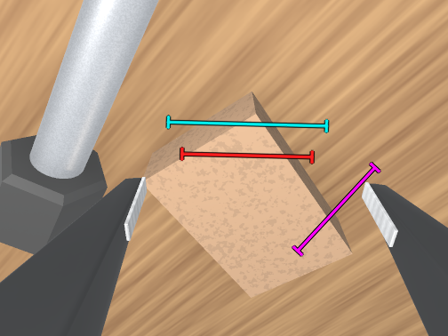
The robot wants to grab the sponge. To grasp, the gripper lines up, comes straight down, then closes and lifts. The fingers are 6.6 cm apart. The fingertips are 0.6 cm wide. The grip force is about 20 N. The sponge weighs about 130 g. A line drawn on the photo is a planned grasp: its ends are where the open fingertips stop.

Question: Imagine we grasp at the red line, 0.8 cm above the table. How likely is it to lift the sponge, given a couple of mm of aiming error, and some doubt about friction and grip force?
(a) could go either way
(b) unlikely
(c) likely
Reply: b
